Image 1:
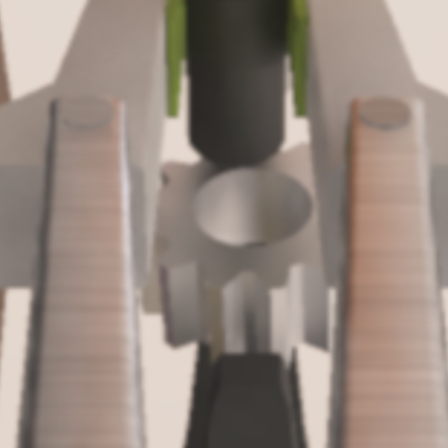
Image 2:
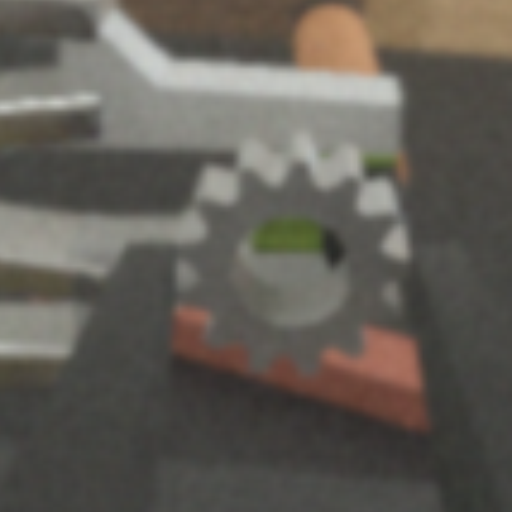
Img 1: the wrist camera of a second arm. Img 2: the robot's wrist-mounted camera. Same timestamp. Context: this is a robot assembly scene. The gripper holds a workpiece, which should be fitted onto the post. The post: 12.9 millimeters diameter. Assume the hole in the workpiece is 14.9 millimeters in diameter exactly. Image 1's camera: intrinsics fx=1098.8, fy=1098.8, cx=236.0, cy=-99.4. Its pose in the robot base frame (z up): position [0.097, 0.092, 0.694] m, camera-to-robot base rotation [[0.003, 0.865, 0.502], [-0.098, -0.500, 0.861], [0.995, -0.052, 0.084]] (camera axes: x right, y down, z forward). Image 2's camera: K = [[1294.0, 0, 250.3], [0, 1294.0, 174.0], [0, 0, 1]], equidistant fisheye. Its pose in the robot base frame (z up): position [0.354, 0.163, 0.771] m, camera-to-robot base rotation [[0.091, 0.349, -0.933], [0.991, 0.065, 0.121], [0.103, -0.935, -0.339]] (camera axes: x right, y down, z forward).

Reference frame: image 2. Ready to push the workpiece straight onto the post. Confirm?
No. Swing the workpiece's rear end 2° away from the camera, pivoting on its leading end. Move the workpiece 10.1 mm right and 3.4 mm away from the camera. Then guide it straight on.
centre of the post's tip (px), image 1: x=236, y=147
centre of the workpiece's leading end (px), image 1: x=252, y=205
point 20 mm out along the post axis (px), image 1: x=236, y=265
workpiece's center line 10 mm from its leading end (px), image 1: x=255, y=269
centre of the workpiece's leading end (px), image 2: x=292, y=237
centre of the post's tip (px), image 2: x=370, y=249
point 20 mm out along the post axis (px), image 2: x=382, y=316
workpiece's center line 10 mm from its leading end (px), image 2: x=292, y=266
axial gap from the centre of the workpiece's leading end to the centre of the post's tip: 0.8 mm
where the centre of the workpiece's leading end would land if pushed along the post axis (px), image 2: x=292, y=234
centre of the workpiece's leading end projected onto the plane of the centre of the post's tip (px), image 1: x=253, y=200
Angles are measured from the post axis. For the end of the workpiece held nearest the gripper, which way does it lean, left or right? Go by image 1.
right
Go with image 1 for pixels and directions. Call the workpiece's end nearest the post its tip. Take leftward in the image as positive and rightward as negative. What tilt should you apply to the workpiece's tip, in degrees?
-2°
